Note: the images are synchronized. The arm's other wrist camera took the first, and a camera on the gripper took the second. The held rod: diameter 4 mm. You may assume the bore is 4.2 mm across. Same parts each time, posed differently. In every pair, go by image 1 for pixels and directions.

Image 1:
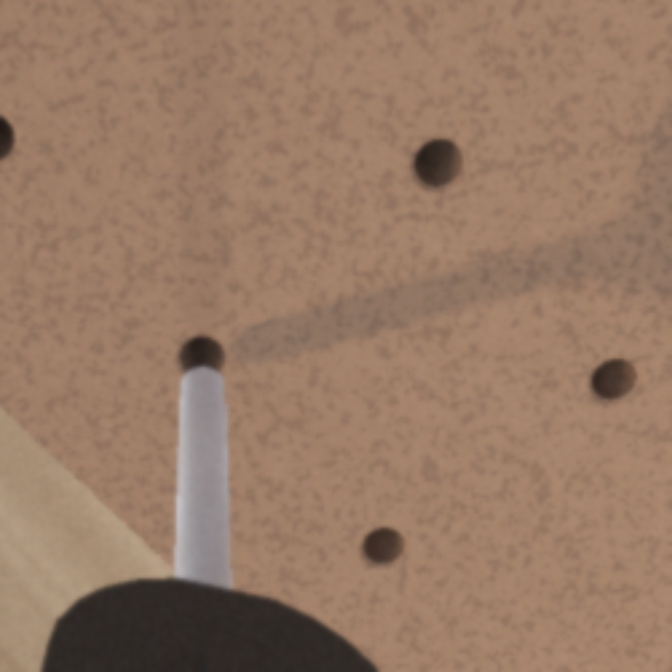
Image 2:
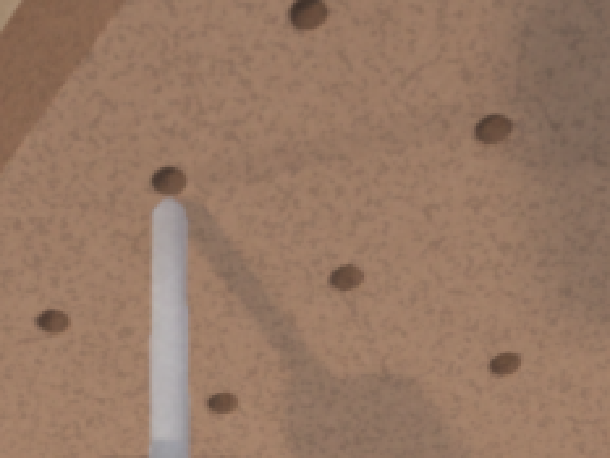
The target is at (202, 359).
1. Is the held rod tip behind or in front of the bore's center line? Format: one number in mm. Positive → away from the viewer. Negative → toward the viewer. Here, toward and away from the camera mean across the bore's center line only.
0.0
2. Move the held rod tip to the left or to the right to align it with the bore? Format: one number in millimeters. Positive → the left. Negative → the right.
0.0
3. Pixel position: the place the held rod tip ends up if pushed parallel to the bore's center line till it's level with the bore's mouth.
(202, 359)
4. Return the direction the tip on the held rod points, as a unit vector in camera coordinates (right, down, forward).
[0.00, -0.53, 0.85]
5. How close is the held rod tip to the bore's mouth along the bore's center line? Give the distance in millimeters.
3.9 mm

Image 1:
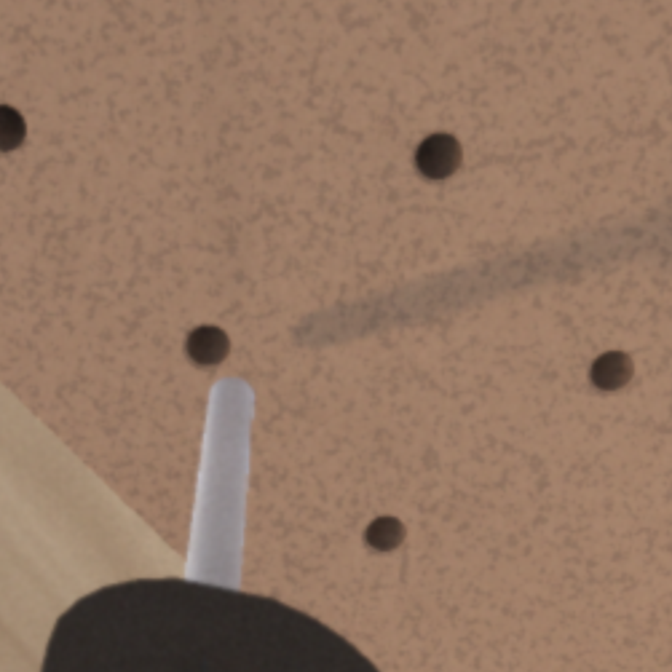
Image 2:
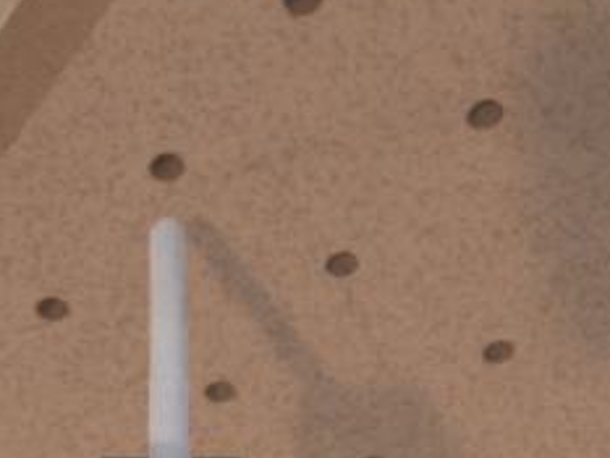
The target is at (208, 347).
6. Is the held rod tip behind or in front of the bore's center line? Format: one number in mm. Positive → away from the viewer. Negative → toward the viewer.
0.6
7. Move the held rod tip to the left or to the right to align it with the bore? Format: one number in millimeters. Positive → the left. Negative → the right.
2.4
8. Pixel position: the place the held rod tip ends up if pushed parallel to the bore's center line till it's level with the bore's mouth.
(232, 353)
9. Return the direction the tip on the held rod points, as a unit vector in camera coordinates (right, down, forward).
[0.06, -0.51, 0.86]
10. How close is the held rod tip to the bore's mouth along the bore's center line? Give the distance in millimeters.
7.7 mm

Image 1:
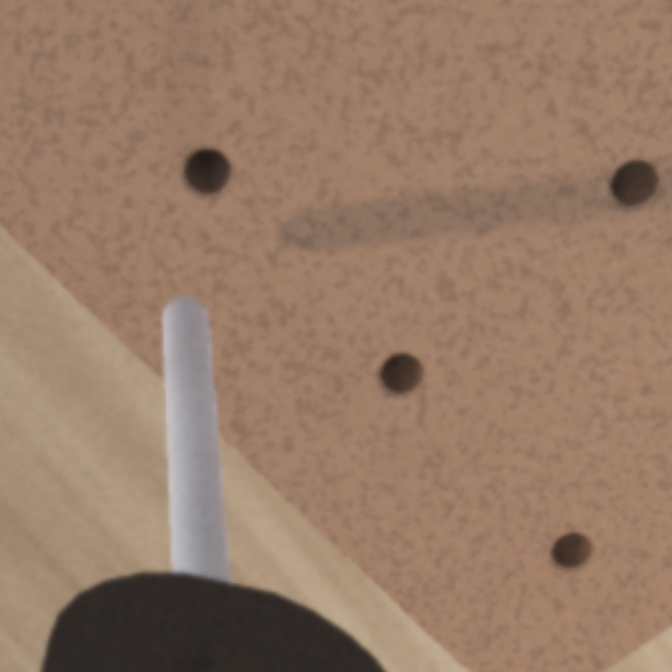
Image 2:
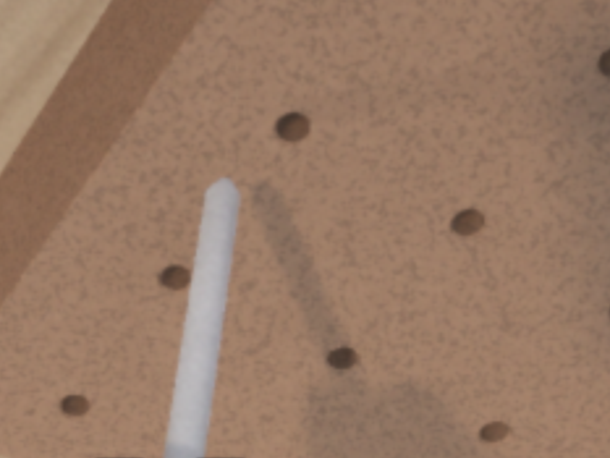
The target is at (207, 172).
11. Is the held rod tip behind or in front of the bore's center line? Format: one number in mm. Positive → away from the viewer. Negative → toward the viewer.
8.7
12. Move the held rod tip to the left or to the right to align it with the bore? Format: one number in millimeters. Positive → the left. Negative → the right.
-0.8
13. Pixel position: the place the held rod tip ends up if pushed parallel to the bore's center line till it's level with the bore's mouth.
(189, 262)
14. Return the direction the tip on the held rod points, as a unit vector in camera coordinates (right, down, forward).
[-0.04, -0.64, 0.77]
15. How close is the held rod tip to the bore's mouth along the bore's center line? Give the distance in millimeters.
10.8 mm

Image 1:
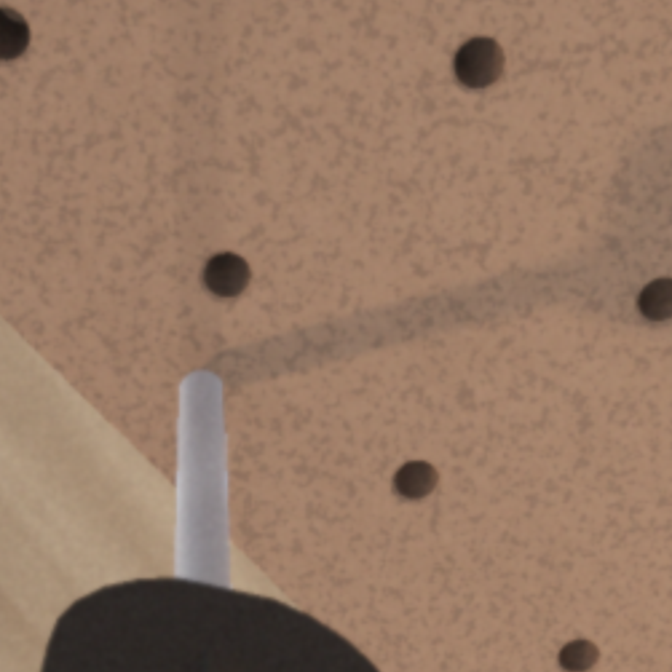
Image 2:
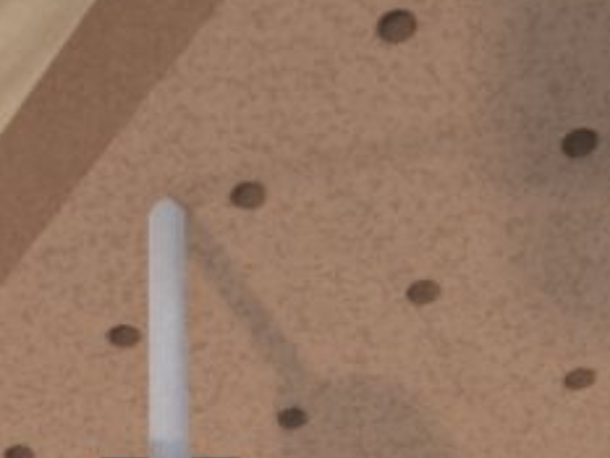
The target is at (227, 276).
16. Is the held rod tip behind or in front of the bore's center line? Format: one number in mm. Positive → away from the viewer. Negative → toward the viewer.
9.5
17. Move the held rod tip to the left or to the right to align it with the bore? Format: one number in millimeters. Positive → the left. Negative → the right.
-2.5
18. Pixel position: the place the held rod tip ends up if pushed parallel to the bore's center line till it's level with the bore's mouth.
(201, 376)
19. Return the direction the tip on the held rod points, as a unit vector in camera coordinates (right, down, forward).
[0.00, -0.52, 0.85]
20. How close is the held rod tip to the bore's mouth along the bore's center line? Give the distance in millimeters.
0.8 mm

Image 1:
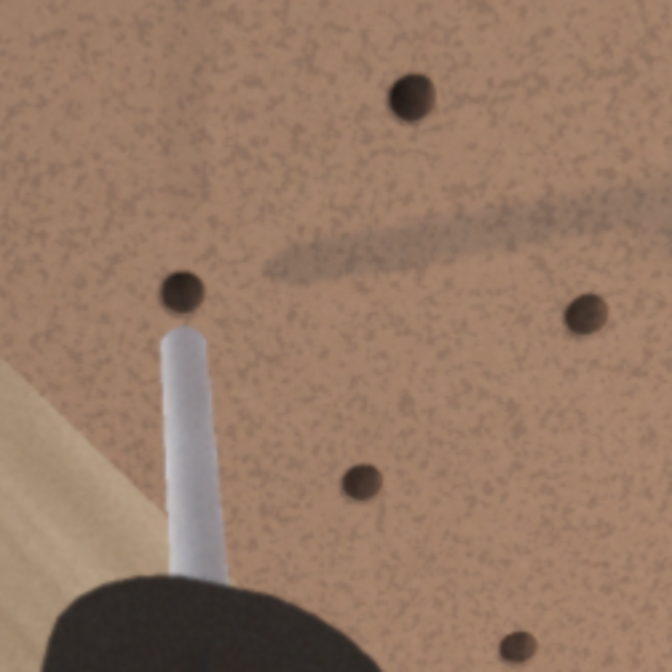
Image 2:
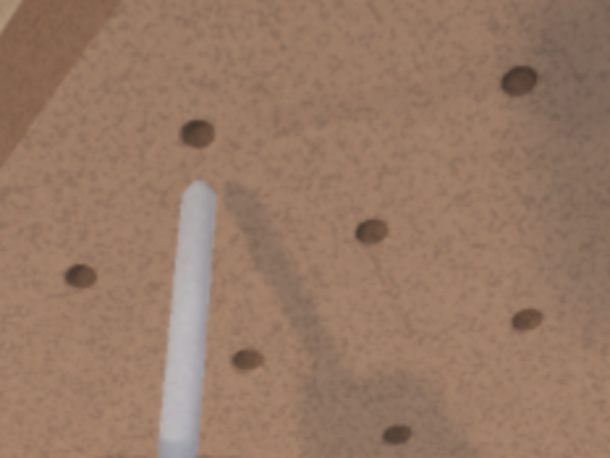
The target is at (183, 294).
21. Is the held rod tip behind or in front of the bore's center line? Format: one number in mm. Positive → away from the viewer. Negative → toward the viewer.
-0.1
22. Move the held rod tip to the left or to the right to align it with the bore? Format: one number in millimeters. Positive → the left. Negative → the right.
0.1
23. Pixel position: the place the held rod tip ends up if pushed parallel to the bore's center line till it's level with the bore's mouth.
(184, 293)
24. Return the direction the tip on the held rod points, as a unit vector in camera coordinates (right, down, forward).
[-0.04, -0.60, 0.80]
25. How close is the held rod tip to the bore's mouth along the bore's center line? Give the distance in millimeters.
9.9 mm

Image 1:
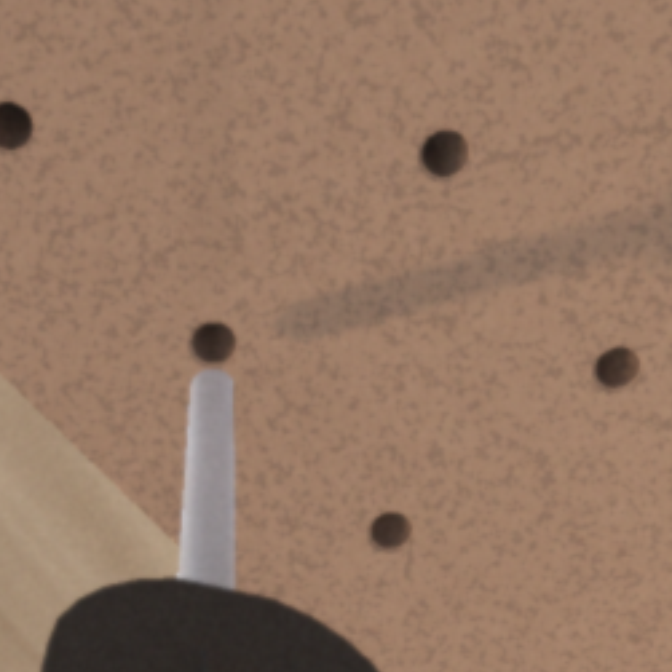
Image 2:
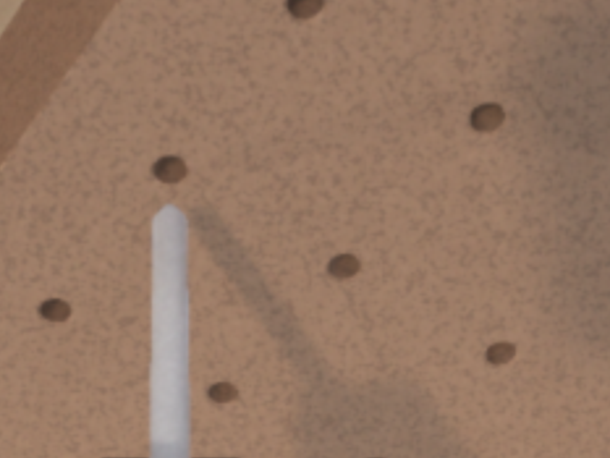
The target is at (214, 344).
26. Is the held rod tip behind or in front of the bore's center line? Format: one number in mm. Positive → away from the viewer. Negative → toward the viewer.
0.0
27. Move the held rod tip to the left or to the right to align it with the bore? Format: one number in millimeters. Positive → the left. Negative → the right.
0.0
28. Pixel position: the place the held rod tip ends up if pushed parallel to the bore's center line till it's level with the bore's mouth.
(214, 344)
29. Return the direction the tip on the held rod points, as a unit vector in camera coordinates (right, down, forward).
[0.02, -0.52, 0.85]
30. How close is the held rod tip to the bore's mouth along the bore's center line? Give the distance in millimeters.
7.8 mm
